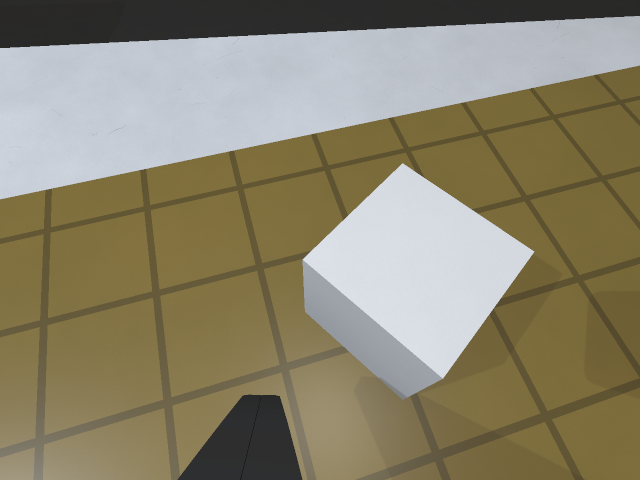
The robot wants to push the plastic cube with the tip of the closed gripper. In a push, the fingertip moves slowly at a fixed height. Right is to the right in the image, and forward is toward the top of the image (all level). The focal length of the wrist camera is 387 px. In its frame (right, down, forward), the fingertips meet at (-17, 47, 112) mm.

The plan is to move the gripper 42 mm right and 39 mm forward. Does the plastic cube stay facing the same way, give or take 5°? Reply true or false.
true

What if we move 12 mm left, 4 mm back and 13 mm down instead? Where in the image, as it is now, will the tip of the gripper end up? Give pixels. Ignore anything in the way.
(226, 417)
